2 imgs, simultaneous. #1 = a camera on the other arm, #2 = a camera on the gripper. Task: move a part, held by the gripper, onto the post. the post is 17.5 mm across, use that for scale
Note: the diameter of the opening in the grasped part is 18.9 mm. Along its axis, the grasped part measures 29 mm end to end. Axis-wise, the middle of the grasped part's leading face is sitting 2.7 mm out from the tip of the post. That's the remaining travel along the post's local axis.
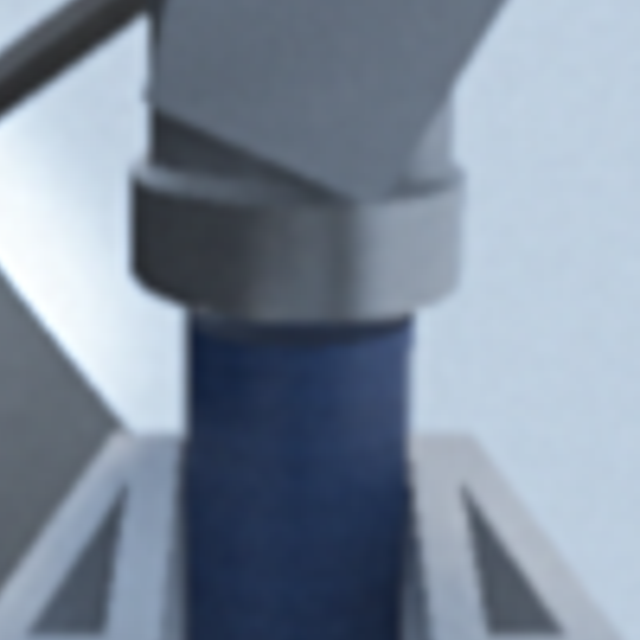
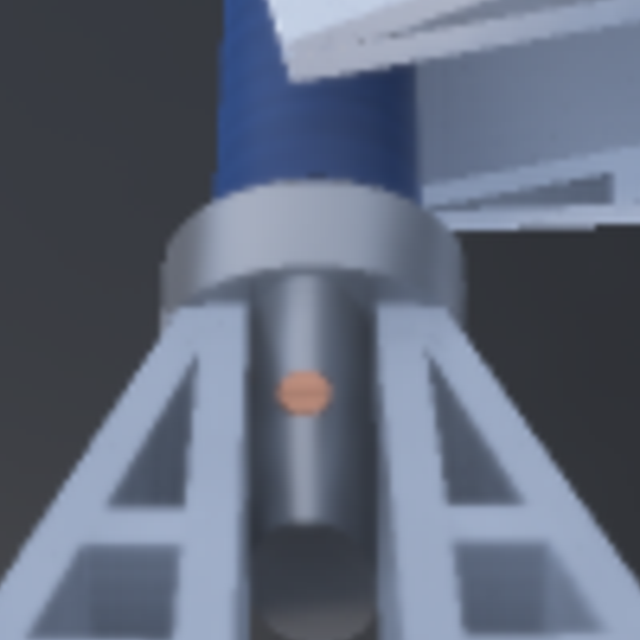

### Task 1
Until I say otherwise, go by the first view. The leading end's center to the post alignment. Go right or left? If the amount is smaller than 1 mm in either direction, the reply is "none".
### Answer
none
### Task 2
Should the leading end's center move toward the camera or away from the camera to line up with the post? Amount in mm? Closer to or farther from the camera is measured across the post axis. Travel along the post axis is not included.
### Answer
toward, 0.3 mm
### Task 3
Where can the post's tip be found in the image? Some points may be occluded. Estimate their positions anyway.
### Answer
[298, 311]
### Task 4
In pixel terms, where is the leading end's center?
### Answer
[295, 275]
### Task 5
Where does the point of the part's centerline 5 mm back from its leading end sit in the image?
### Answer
[297, 210]
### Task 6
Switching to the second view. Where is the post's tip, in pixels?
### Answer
[318, 240]
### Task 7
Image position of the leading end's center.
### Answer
[314, 268]
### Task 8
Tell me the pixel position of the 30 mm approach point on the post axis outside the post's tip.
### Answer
[317, 569]
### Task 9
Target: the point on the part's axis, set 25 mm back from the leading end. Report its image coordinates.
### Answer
[313, 542]
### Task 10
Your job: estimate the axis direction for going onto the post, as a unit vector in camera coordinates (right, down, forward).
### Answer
[-0.01, -0.76, 0.65]
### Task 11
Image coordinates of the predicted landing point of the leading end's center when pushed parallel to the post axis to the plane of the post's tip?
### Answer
[314, 242]
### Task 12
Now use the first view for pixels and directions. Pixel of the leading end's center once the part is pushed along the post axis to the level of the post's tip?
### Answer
[295, 310]
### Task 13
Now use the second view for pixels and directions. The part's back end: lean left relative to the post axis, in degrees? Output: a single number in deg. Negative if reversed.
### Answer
0
